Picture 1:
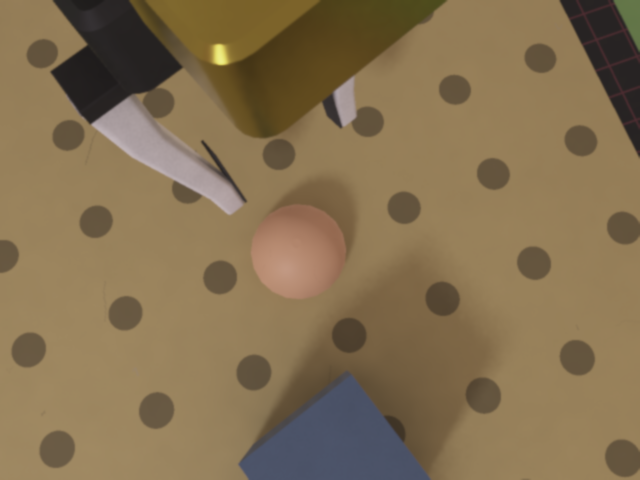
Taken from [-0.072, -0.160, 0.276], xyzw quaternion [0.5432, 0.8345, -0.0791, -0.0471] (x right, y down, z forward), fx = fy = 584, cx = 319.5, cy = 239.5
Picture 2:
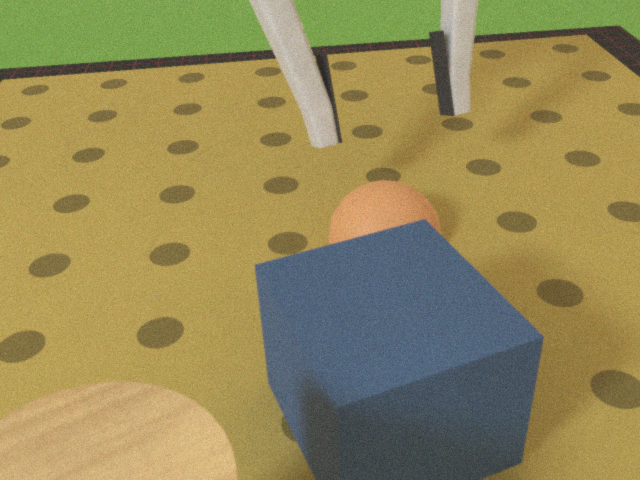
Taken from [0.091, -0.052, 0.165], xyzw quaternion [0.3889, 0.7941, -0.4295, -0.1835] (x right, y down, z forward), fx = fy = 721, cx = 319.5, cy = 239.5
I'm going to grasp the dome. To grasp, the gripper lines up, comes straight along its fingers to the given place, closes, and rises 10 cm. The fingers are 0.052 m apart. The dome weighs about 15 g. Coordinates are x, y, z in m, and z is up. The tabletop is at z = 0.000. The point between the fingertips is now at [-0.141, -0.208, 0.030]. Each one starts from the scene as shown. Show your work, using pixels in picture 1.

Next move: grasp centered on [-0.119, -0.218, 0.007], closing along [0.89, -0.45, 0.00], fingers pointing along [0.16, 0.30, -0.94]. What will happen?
Open fingertips: [208, 239] and [294, 172]
Their height above the table: 0.007 m
Way in: clear.
Between the pads: nothing. They close 0.006 m to the side of it.
Answer: The fingers miss it, and close on air.

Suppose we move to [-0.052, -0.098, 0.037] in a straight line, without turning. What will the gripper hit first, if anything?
Path of the gripper's tip: [288, 158] to [450, 461]
Height above the table: 0.030 m to 0.037 m
After 0.085 m, a finger hits the block at [322, 395].
Answer: The block
